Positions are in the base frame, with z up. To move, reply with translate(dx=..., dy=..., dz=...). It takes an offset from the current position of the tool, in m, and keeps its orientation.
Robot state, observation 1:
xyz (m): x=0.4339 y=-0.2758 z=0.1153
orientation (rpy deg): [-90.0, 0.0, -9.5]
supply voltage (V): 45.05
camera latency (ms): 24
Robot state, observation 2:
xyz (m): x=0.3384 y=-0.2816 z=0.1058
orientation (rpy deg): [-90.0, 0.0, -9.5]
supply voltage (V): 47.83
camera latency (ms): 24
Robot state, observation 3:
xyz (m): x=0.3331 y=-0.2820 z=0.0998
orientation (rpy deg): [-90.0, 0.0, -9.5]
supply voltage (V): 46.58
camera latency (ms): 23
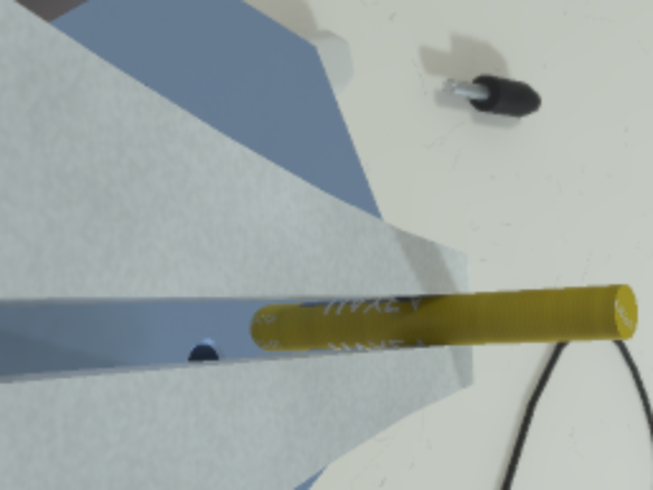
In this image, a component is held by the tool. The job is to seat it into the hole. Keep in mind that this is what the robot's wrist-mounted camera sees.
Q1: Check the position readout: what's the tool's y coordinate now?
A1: -0.2820 m
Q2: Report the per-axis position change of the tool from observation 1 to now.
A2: x=-0.1008 y=-0.0062 z=-0.0155
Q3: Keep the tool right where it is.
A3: translate(dx=0.0000, dy=0.0000, dz=0.0000)
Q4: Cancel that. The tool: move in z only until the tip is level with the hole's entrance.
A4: translate(dx=0.0000, dy=0.0000, dz=-0.0117)
